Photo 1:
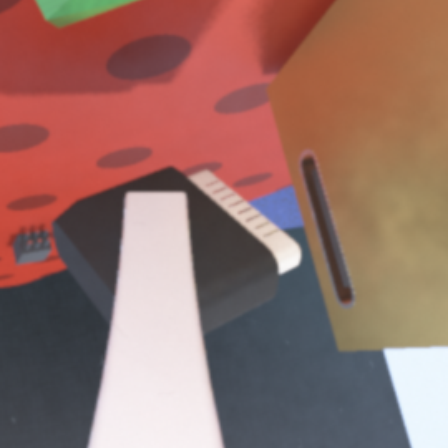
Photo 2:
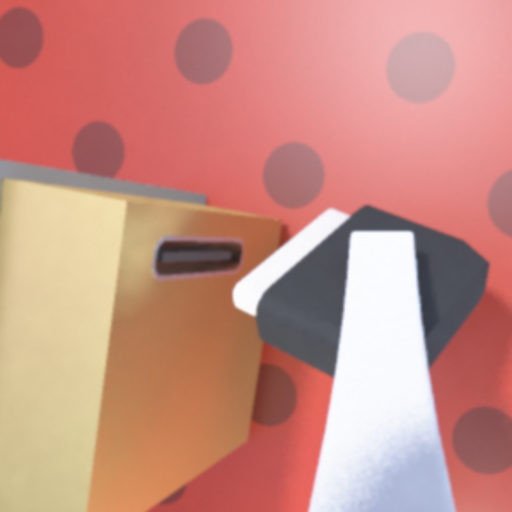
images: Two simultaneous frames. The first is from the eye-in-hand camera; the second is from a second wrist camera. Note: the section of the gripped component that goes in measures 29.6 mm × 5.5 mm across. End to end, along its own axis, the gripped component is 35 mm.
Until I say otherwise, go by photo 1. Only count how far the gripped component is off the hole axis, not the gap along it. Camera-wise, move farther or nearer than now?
Nearer

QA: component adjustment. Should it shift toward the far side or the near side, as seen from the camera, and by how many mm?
Near side, 4 mm

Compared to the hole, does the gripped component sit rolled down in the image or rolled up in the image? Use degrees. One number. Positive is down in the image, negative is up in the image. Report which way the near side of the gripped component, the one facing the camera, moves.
-38

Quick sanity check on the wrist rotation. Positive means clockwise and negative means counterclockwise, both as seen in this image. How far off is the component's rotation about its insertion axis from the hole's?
-38°

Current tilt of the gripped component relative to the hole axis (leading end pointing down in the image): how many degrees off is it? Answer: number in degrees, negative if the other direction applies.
-11

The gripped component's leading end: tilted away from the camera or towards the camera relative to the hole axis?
Away
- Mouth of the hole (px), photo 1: (325, 228)
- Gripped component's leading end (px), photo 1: (247, 214)
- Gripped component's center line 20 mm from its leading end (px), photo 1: (161, 252)
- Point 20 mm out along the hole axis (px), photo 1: (229, 248)
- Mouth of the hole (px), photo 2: (204, 257)
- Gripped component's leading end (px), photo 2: (287, 254)
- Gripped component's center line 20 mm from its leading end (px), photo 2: (376, 293)
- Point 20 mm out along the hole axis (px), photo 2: (305, 277)
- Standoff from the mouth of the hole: 14 mm
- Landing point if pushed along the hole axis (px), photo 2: (222, 241)
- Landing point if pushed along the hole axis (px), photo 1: (310, 201)
